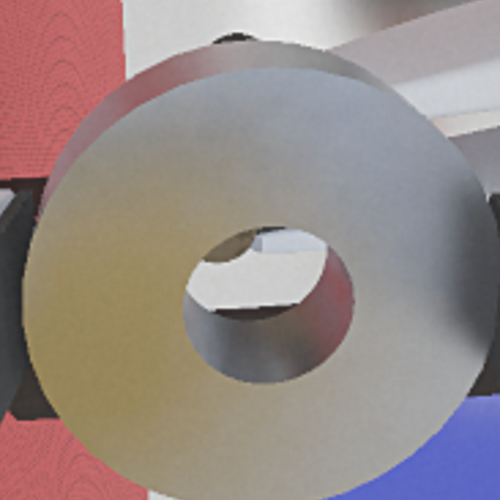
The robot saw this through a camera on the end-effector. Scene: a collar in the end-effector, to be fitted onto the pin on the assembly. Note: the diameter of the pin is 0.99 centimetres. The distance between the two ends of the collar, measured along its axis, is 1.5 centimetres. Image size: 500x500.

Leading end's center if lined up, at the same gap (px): [213, 240]
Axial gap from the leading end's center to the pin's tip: 4.8 mm
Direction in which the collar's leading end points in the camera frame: [-0.12, -0.35, 0.93]
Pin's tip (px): [215, 225]
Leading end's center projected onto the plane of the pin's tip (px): [252, 236]
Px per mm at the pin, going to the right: 8.4
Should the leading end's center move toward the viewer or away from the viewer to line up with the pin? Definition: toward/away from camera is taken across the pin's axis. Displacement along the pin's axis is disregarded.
Toward
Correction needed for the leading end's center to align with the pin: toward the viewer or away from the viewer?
Toward
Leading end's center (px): [252, 252]
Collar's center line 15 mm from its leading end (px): [269, 307]
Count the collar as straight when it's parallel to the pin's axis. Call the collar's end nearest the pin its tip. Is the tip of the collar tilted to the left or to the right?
The tip is tilted to the left.
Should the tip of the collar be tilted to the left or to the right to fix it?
The tip should be tilted to the right.
